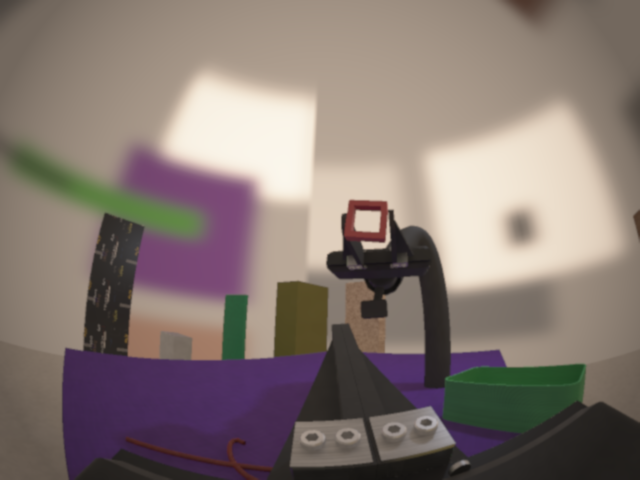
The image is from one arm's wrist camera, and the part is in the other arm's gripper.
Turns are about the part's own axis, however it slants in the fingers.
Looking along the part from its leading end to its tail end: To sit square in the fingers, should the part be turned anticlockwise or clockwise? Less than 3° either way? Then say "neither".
anticlockwise
